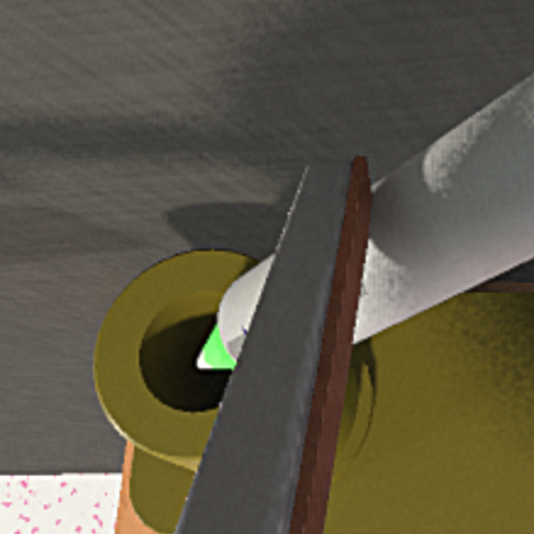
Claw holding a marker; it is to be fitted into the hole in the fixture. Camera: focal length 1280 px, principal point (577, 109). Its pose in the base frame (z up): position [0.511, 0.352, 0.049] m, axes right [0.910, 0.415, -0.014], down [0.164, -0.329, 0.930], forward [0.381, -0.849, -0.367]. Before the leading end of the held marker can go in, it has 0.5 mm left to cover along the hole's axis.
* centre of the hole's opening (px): (200, 350)
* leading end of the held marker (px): (201, 362)
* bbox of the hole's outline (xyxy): [138, 291, 261, 412]
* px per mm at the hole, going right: 8.4
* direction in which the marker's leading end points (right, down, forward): [-0.54, 0.34, 0.77]
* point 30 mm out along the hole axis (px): (118, 292)
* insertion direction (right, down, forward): [-0.01, 0.37, 0.93]
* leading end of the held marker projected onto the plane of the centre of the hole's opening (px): (203, 363)
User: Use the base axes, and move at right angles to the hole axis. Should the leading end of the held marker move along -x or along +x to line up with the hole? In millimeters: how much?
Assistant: 0 mm
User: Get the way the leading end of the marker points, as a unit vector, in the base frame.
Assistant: [-0.14, -0.99, 0.04]
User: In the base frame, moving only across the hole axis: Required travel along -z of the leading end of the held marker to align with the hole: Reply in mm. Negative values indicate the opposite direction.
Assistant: 2
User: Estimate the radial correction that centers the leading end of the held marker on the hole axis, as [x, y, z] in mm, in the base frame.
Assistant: [-0.5, -0.2, -1.5]
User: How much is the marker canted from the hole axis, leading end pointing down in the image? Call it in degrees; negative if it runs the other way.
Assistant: 1.7
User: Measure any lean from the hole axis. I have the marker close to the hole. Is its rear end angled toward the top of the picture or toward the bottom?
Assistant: Top
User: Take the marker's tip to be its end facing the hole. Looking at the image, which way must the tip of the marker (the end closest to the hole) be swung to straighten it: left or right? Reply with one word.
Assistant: right
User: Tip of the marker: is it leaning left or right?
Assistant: Left.
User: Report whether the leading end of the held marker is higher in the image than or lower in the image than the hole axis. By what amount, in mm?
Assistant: 2 mm lower
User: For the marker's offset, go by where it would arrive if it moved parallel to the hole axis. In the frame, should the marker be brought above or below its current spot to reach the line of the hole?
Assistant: Above
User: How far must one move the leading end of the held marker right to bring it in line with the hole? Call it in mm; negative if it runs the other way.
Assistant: 0
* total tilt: 32.3°
